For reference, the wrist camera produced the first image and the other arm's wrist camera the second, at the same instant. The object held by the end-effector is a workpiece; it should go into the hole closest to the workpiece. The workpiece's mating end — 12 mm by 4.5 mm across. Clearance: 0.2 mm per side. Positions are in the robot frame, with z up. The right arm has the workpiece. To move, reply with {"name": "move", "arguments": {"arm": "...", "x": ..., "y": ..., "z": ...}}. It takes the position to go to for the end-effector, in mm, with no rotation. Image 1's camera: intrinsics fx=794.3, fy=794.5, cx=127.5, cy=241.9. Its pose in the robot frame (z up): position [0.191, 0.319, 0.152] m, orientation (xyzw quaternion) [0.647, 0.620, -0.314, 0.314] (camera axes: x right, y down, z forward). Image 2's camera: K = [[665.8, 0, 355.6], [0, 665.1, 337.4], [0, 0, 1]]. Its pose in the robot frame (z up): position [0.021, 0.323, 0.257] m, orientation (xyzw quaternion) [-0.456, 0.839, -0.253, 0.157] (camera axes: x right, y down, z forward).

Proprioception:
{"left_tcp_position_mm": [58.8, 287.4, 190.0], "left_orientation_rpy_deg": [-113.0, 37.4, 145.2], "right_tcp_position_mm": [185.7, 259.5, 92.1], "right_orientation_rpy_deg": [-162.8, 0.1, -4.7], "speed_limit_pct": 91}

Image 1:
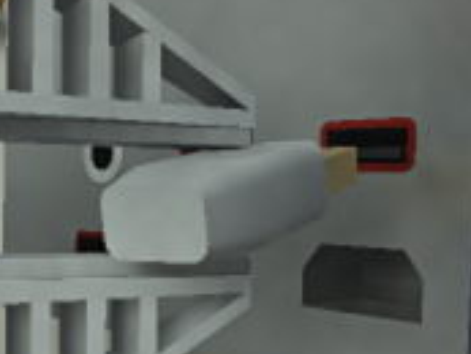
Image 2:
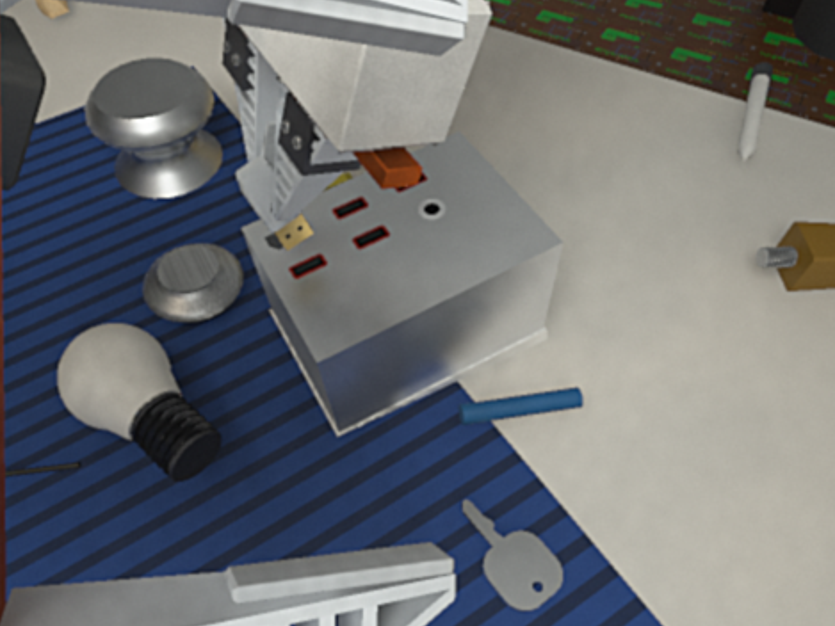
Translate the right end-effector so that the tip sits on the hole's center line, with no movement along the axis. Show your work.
Now at [185.7, 259.5, 92.1]
Move by [-3.3, 0.2, 0.0]
x: 185.7 - 3.3 = 182.4
y: 259.5 + 0.2 = 259.7
z: 92.1 + 0.0 = 92.1
Answer: {"name": "move", "arguments": {"arm": "right", "x": 182.4, "y": 259.7, "z": 92.1}}

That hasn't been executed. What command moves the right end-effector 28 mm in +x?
{"name": "move", "arguments": {"arm": "right", "x": 213.7, "y": 259.5, "z": 92.1}}
